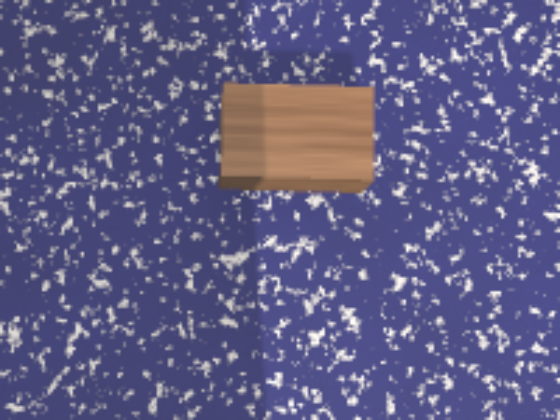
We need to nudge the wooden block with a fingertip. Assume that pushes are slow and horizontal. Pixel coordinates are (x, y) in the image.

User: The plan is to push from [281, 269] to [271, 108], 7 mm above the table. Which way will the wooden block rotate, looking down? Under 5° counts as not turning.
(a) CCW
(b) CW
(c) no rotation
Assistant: b
